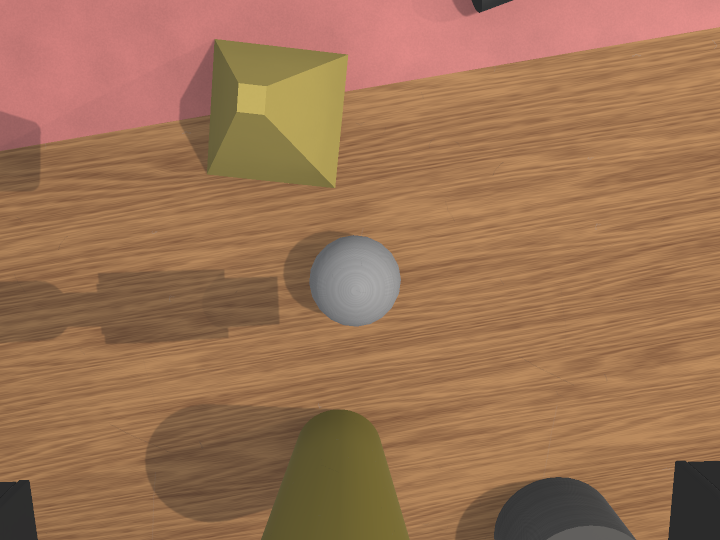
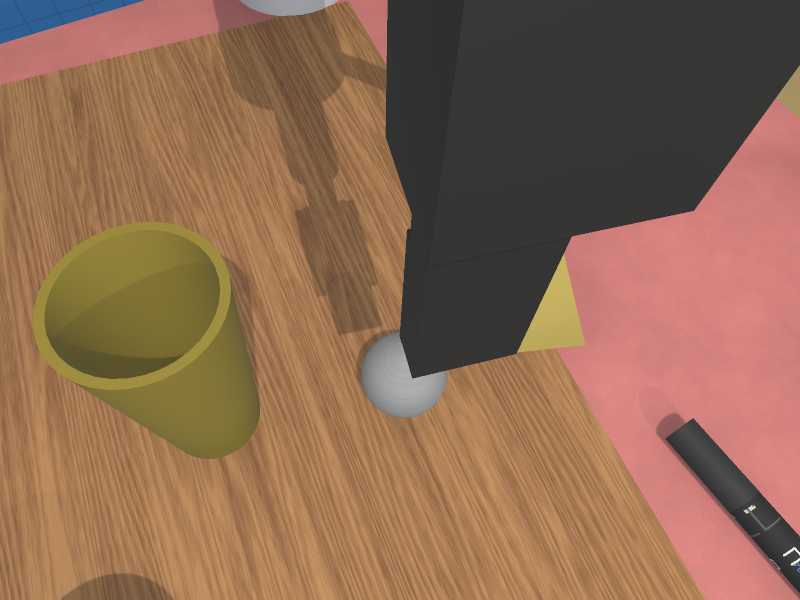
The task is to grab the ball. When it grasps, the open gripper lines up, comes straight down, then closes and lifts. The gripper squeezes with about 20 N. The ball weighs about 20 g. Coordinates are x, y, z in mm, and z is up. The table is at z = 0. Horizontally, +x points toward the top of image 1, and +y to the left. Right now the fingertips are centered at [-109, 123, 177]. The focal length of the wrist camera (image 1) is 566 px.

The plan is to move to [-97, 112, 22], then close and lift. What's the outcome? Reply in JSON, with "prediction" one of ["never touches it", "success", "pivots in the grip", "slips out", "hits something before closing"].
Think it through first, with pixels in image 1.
Open fingertips: [250, 282] and [498, 276]
Their height above the table: 22 mm
Way in: clear.
The fingers overlap it by 18 mm from their tips.
Width at the pads: 39 mm
Once gripped, the pads press on it about 10° from head-on.
Weight: about 20 g
Center of mass: [355, 280], 1 mm horizontally from the middle of where it's gripped
The pads can hold that.
Answer: {"prediction": "success"}

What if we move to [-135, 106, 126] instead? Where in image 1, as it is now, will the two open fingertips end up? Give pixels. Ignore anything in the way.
[212, 501] and [614, 488]

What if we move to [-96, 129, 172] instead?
[9, 455] and [623, 437]
